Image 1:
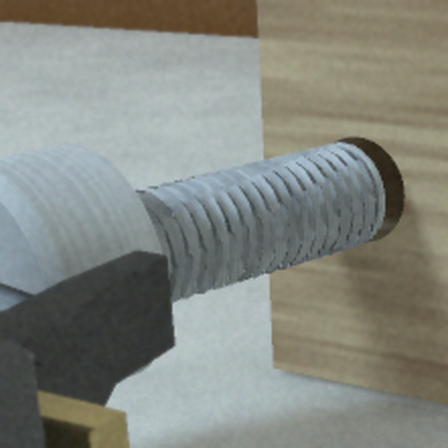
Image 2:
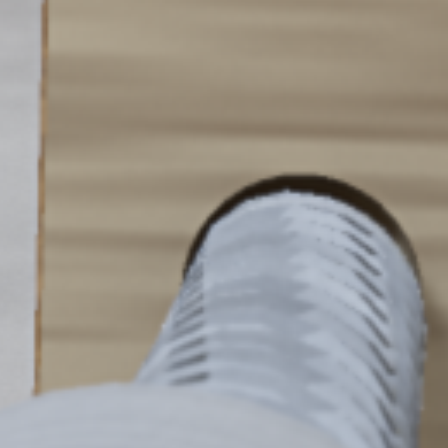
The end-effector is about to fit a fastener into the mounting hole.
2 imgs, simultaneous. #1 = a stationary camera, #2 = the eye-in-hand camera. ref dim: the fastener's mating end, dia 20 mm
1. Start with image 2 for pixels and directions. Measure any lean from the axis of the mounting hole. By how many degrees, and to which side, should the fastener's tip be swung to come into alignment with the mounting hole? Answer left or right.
12.8 degrees, left
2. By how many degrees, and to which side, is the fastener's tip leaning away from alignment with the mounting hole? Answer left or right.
12.8 degrees, right
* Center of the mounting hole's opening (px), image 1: [358, 190]
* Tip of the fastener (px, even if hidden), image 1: [350, 193]
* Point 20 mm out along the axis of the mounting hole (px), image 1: [303, 213]
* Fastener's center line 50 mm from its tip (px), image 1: [142, 250]
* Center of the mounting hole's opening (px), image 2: [301, 294]
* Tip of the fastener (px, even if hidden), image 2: [305, 308]
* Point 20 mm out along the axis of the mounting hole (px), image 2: [337, 398]
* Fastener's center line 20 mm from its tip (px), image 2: [276, 415]
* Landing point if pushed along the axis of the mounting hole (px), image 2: [300, 294]
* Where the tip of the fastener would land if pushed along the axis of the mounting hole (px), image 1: [358, 190]
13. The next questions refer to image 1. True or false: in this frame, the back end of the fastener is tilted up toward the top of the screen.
True
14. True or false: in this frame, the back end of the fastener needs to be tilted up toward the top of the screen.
False
